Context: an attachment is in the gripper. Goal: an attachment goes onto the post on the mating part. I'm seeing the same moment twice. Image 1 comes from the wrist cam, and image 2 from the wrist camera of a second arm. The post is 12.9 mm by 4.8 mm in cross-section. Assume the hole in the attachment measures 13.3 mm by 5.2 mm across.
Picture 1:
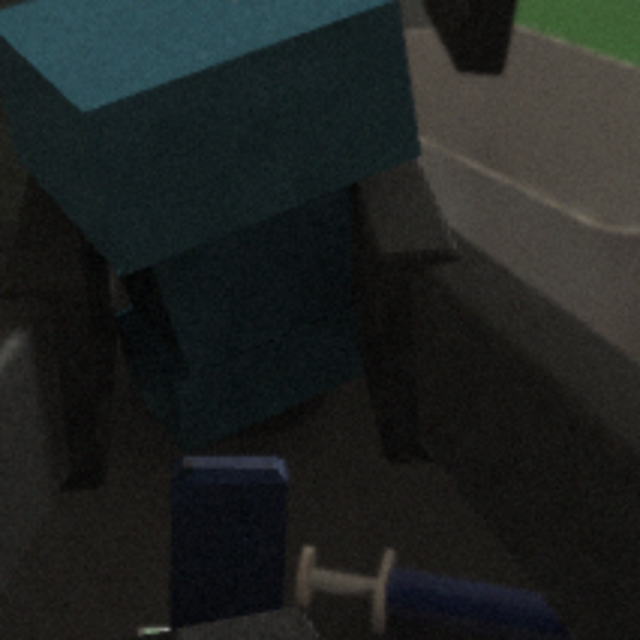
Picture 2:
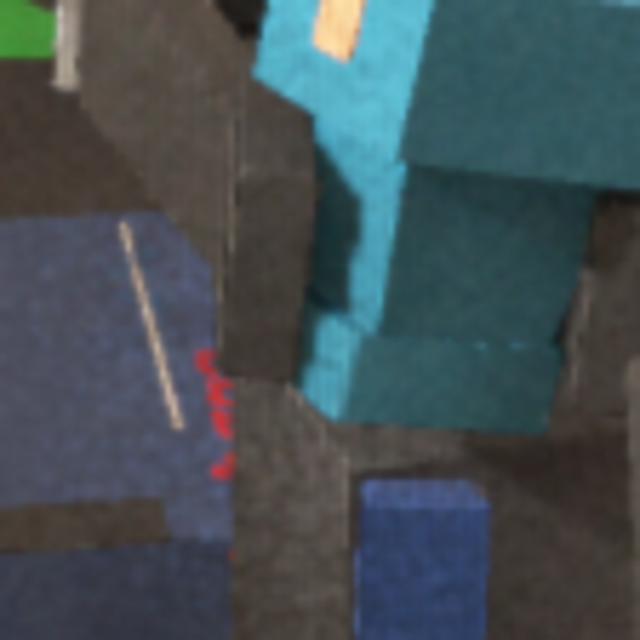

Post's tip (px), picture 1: (229, 462)
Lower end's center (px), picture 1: (253, 374)
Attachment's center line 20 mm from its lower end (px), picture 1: (221, 219)
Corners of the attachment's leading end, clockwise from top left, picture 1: (126, 381), (312, 302), (384, 367), (185, 457)
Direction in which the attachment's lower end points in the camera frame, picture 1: [0.18, 0.92, 0.36]
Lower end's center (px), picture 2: (405, 400)
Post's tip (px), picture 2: (425, 485)
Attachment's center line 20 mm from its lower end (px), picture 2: (450, 209)
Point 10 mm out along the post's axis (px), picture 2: (428, 396)
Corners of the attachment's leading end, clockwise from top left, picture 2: (263, 364), (469, 379), (548, 437), (333, 423)
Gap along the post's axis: 10.1 mm
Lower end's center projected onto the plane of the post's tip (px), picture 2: (401, 491)
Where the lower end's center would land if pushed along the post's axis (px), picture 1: (250, 456)
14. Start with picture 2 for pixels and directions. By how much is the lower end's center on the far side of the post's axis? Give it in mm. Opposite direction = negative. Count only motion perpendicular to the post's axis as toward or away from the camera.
-1.4
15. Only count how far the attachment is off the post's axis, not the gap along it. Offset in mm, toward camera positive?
1.4 mm
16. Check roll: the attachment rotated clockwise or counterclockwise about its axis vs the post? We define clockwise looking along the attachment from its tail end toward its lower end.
Counterclockwise
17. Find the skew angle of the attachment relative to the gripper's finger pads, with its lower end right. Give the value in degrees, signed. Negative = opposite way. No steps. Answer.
-6
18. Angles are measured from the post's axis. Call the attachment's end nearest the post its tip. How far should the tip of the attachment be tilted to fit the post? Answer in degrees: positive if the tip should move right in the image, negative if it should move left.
+11°
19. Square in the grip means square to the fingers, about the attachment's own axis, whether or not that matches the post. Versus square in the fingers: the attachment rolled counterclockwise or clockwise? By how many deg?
23 degrees counterclockwise
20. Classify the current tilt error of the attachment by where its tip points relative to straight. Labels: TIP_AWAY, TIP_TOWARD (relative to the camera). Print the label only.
TIP_TOWARD
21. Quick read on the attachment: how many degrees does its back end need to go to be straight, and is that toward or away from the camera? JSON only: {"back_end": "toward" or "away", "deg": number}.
{"back_end": "toward", "deg": 9}
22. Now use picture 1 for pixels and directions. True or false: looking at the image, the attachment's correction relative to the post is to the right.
False
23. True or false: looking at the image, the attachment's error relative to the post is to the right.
True
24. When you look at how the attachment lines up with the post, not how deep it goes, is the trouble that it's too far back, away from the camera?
Yes
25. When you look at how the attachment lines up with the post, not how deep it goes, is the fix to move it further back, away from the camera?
No
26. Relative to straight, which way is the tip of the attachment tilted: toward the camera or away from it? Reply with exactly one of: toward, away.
away
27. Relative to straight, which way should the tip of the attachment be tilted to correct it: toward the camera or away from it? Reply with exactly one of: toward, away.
toward
